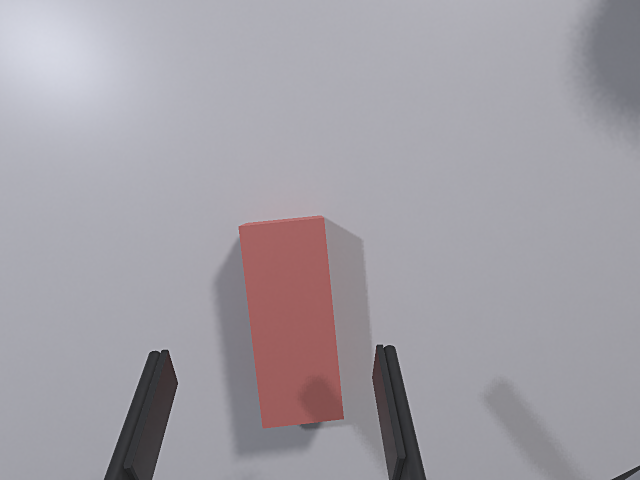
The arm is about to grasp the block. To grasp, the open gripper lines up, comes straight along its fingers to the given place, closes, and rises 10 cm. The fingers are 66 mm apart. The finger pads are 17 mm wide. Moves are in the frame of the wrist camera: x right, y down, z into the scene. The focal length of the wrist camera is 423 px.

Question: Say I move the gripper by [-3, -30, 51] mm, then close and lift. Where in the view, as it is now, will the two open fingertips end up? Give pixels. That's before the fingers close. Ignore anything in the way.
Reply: [206, 265] and [352, 262]

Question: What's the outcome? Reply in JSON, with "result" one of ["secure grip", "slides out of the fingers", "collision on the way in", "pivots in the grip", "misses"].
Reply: {"result": "misses"}
